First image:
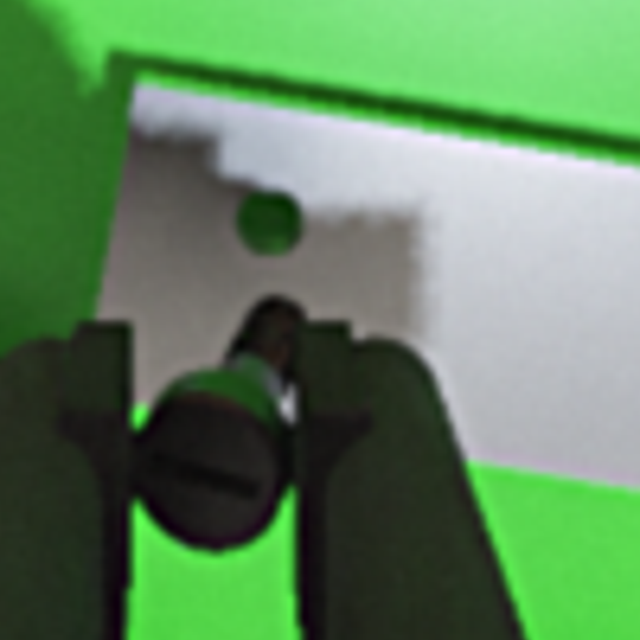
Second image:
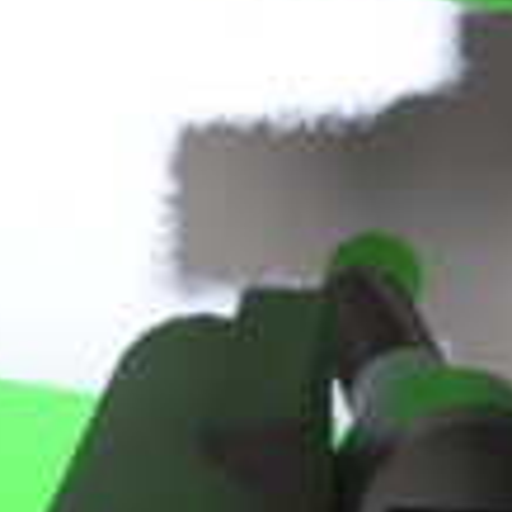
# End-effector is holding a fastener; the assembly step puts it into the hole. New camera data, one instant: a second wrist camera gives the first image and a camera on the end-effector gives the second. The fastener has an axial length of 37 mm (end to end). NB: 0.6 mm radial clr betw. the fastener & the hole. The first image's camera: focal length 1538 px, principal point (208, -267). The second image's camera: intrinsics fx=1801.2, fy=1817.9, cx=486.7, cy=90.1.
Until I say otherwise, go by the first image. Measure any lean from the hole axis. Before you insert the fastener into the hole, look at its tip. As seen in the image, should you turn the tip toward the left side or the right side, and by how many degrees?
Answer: The left side, 13 degrees
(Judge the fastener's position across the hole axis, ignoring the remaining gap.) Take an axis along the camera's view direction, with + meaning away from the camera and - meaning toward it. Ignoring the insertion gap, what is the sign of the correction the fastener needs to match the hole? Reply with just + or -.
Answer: -
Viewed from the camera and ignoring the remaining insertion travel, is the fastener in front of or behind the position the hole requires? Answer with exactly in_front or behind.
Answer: behind
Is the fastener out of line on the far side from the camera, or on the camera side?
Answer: On the far side from the camera, 4.4 mm.
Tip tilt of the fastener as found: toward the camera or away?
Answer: As found, the tip is tilted 4° away from the camera.
